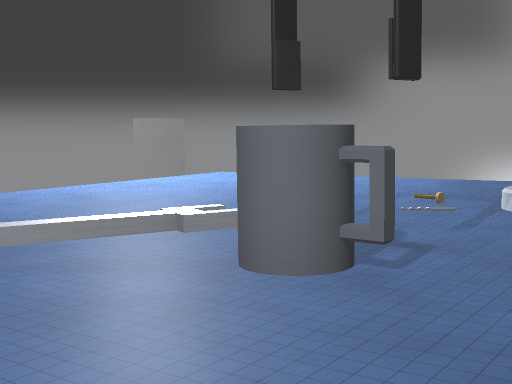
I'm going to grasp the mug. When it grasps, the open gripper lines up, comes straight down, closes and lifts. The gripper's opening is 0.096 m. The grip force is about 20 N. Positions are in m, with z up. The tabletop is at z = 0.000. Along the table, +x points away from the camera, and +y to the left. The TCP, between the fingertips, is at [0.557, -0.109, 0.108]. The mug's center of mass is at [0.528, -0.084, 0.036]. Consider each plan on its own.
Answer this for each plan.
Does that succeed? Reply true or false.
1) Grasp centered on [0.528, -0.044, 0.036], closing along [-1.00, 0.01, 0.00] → false
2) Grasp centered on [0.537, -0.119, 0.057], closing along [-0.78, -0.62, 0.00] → false
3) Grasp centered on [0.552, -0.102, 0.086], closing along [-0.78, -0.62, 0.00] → false
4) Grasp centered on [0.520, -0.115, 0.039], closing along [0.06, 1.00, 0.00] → true
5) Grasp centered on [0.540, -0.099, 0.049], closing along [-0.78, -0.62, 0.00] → false
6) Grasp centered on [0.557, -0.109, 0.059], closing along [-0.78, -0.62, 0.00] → false
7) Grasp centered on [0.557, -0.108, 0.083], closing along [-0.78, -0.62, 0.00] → false
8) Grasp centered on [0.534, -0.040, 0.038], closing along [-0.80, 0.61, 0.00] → false
